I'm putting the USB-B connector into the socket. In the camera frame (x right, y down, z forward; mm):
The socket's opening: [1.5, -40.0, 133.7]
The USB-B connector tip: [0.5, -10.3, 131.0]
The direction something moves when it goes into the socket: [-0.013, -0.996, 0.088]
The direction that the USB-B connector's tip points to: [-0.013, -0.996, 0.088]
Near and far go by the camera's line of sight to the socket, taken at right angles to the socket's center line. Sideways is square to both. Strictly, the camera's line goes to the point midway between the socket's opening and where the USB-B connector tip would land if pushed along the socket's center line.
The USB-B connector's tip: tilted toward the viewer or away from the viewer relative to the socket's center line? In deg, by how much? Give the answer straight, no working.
0.0 degrees
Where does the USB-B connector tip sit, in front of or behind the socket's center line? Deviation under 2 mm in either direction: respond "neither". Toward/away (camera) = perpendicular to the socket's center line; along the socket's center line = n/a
neither
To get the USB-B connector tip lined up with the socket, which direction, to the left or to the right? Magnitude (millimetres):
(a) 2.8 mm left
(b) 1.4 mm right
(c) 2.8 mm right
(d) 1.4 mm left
b
